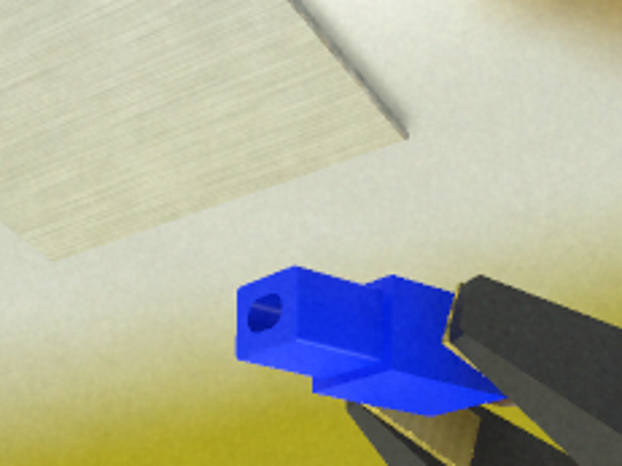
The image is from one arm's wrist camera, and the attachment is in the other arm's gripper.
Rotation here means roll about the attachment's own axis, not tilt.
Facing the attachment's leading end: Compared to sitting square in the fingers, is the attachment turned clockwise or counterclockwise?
clockwise
